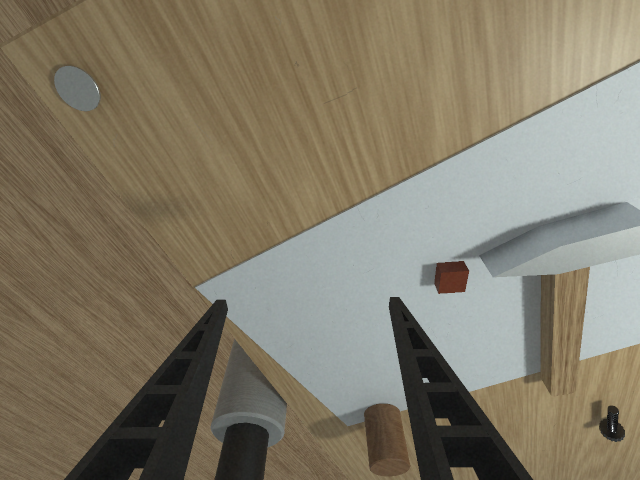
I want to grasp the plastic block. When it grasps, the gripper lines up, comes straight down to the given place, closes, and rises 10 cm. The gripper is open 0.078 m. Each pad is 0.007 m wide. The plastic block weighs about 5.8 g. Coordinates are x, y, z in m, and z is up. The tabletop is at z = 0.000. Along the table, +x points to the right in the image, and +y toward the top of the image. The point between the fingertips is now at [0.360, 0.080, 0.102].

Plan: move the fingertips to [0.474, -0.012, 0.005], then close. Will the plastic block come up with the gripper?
No

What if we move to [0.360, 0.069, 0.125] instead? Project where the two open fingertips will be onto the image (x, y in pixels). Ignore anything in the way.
[218, 359] and [394, 357]

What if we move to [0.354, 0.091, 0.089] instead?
[218, 269] and [375, 266]

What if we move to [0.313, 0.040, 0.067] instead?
[176, 308] and [298, 306]

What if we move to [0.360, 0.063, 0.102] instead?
[232, 327] and [385, 325]
